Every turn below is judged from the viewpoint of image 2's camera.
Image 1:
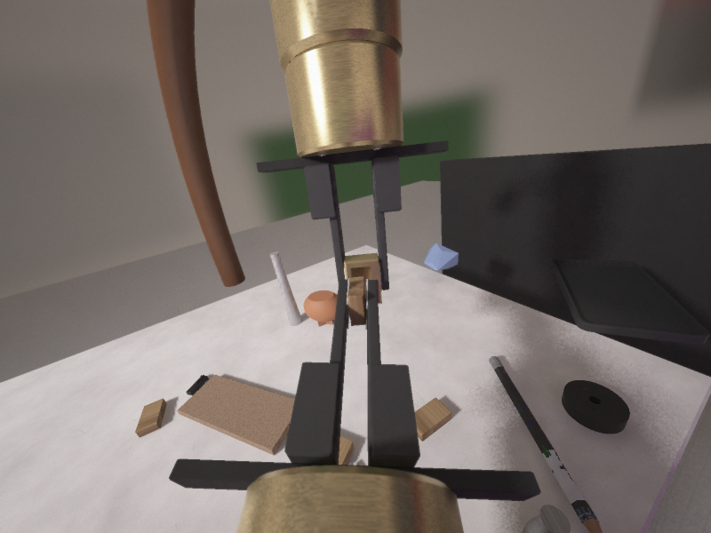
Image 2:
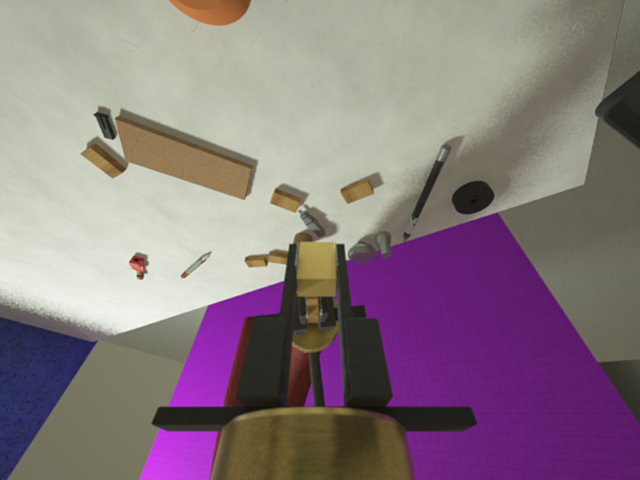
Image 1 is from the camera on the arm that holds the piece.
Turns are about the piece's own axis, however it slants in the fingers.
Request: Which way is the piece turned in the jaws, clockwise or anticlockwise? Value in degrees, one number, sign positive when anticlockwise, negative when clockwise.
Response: -7

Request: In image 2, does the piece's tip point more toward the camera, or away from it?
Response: toward
